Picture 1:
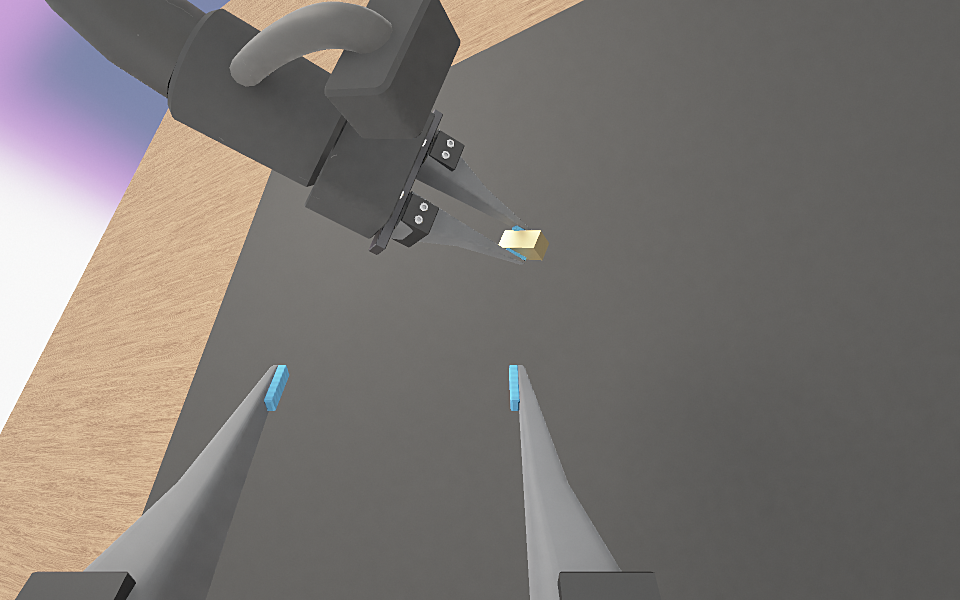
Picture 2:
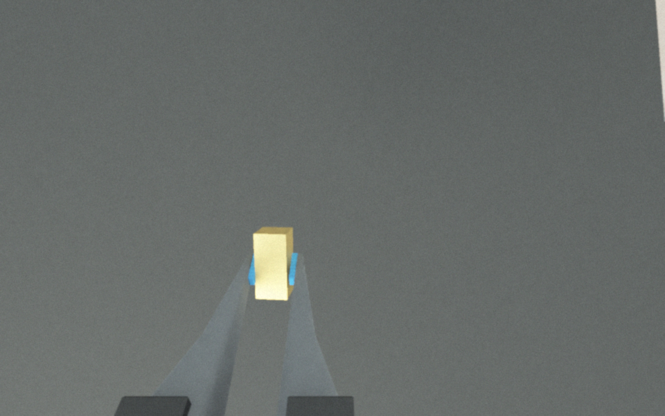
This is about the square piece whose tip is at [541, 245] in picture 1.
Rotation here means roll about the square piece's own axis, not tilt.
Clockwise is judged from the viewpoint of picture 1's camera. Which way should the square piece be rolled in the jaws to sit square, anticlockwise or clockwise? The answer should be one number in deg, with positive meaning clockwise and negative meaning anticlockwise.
-6
